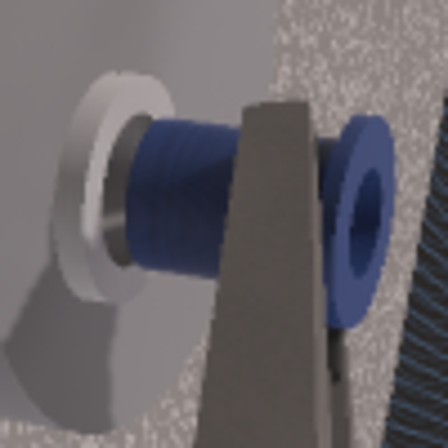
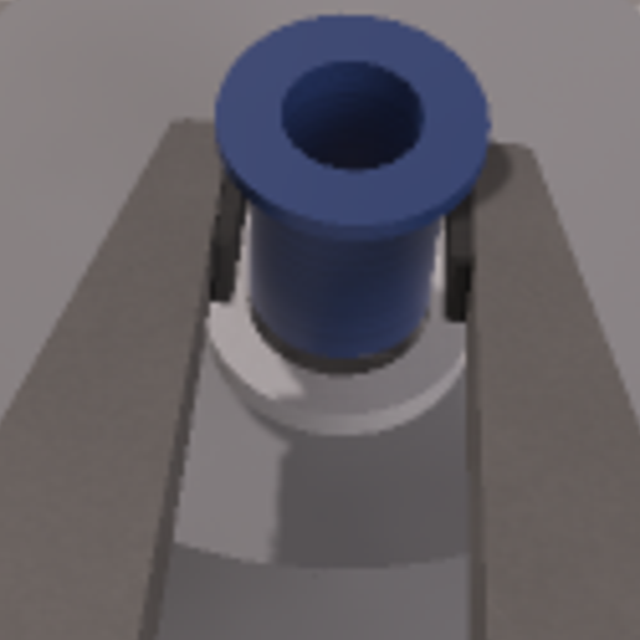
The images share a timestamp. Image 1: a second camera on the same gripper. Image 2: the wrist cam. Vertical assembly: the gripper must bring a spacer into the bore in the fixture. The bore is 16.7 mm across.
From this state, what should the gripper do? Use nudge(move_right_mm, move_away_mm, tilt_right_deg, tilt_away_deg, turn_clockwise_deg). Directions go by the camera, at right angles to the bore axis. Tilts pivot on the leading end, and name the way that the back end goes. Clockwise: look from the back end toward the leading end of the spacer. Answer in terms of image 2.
nudge(0.0, 0.0, 0, 0, 0)

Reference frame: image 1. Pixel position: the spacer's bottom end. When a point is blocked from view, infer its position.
(156, 193)

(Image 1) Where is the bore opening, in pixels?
(134, 190)

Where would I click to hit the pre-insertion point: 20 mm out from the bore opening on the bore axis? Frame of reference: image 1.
(313, 215)

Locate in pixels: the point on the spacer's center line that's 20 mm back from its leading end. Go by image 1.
(337, 219)

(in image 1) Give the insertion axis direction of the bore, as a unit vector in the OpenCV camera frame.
[-0.95, -0.14, 0.28]

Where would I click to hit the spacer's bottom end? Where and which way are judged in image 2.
(340, 280)

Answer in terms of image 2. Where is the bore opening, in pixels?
(339, 296)

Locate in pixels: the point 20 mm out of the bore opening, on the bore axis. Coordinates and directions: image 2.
(349, 158)

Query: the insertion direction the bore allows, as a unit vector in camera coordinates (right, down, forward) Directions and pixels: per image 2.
[-0.02, 0.66, 0.75]

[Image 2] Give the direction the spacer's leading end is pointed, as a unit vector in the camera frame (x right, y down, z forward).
[-0.02, 0.66, 0.75]

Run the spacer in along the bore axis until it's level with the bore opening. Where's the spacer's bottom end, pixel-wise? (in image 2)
(339, 296)

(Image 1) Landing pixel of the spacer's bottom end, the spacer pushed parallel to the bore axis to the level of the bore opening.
(134, 190)
